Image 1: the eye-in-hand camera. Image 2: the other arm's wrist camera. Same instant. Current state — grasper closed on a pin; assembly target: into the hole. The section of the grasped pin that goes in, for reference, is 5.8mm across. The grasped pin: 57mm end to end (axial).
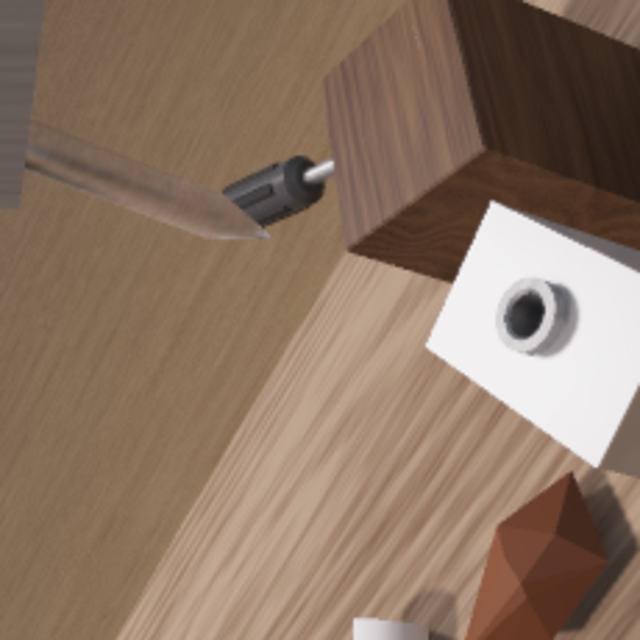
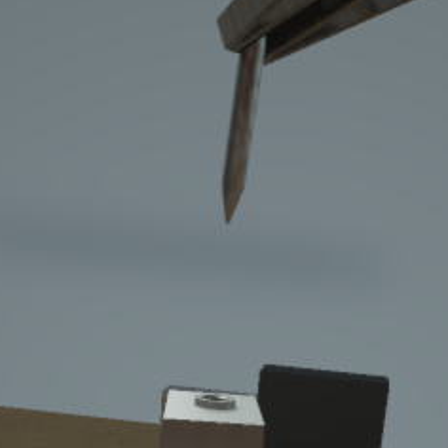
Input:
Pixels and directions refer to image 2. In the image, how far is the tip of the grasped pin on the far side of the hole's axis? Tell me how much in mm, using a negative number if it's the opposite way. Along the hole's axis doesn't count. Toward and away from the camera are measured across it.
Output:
0.0
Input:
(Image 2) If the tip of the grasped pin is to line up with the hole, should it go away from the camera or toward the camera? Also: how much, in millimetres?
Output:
0.0 mm
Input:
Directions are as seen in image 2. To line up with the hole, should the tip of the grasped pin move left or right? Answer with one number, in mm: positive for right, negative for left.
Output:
0.0
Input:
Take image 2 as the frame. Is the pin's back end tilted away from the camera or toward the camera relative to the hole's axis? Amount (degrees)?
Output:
Toward, 3.4°
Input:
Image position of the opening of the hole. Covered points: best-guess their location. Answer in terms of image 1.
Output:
(524, 314)
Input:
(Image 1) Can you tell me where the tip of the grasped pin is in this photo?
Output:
(267, 236)
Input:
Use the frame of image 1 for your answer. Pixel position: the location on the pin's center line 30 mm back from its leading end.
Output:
(70, 160)
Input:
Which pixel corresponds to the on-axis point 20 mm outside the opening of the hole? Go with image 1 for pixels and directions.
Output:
(410, 279)
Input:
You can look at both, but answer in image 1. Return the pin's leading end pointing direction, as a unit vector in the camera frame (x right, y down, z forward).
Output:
[0.85, 0.31, 0.42]
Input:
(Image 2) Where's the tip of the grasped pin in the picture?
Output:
(227, 224)
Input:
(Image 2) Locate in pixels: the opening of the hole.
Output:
(215, 397)
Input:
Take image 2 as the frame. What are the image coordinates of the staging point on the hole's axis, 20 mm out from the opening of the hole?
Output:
(220, 319)
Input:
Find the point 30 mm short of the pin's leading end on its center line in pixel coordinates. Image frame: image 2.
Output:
(246, 87)
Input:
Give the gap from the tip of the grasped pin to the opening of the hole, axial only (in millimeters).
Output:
42.9 mm
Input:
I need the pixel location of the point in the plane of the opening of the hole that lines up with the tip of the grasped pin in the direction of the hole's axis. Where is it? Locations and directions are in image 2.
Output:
(215, 397)
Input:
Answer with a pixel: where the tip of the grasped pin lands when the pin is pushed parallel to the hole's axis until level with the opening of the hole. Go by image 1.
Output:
(524, 313)
